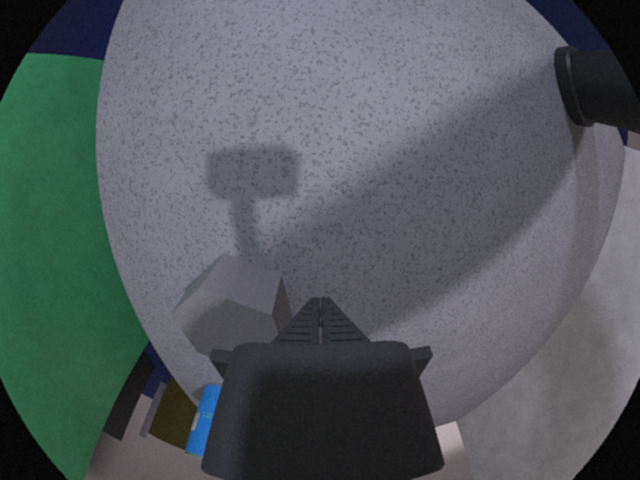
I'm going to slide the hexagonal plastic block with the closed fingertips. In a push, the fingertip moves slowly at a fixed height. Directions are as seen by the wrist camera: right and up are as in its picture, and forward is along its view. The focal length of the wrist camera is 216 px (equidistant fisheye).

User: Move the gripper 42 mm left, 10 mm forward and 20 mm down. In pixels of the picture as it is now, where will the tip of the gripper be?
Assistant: (255, 324)

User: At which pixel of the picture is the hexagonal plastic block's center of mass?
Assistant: (235, 317)

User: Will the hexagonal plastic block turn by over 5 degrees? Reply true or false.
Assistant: false

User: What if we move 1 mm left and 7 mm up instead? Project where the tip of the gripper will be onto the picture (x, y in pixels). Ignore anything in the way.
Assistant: (318, 288)

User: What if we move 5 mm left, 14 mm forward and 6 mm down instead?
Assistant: (312, 303)

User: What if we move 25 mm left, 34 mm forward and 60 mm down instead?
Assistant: (288, 358)

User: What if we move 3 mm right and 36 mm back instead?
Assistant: (328, 324)
